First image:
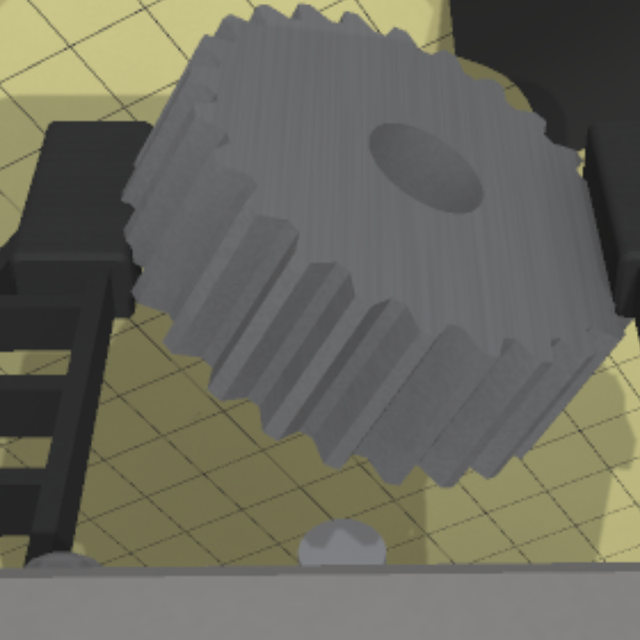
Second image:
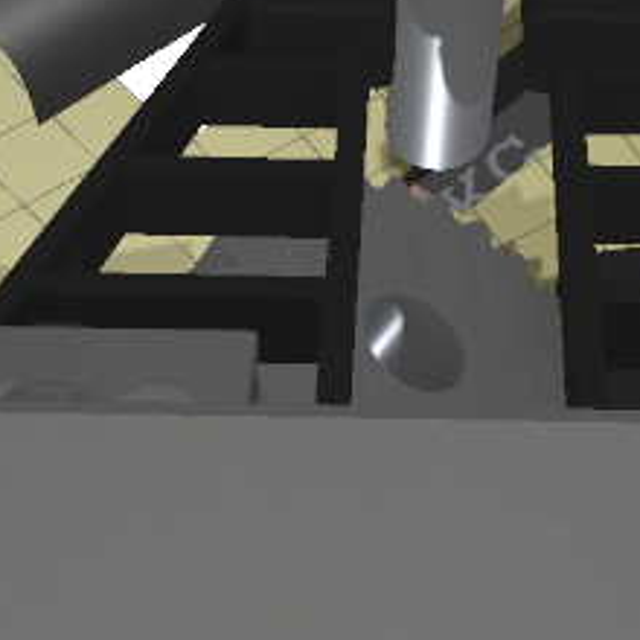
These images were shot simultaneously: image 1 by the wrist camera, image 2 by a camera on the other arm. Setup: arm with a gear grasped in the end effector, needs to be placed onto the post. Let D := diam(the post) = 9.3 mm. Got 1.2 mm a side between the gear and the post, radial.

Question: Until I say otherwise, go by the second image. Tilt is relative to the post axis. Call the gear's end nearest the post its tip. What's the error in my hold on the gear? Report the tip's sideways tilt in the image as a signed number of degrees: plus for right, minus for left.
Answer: 26°
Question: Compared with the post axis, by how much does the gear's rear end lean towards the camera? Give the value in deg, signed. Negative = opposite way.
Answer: 10
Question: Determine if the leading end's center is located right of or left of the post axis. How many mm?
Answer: 0 mm
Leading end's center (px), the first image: [342, 292]
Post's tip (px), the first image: [342, 550]
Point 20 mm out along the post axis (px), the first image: [341, 408]
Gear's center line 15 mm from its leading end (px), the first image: [419, 177]
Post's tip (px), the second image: [437, 128]
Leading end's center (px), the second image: [415, 342]
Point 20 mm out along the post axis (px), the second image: [425, 261]
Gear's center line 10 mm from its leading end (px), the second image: [368, 400]
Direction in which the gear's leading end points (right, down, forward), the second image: [0.52, -0.71, -0.48]
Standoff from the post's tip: 34 mm
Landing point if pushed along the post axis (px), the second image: [434, 126]
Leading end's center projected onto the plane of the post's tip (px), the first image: [344, 549]
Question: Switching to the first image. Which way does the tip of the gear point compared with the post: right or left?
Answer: Left
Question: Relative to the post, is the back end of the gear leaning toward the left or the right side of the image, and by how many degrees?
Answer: Toward the right side, 28 degrees
